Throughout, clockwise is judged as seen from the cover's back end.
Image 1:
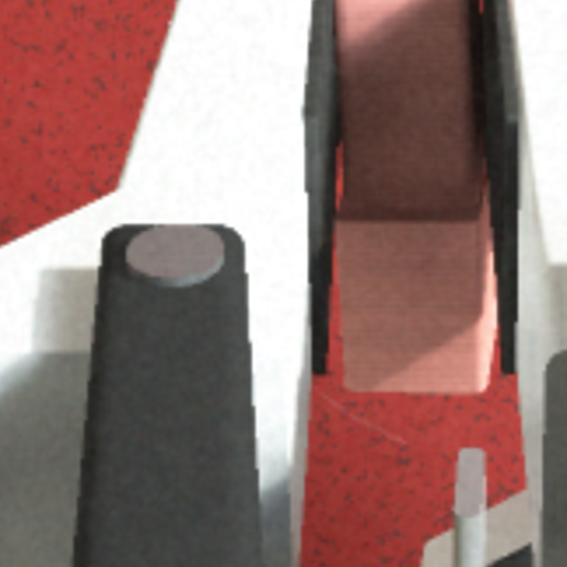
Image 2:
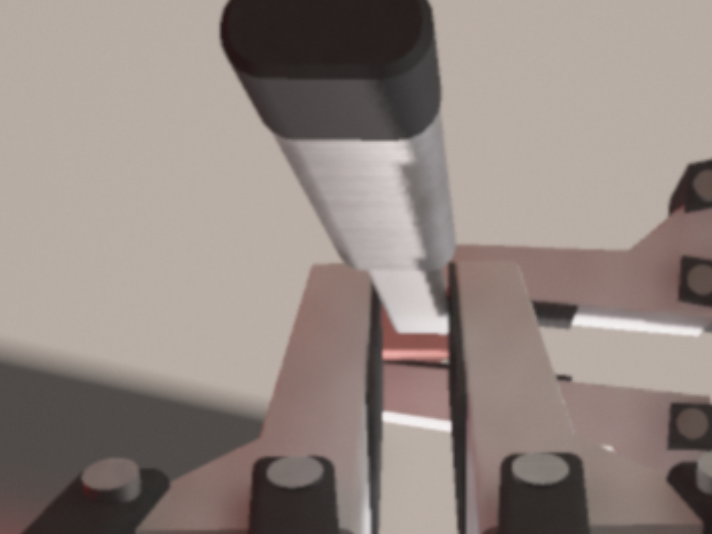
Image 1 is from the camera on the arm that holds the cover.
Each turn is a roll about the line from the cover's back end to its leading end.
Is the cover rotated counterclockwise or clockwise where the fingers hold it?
clockwise
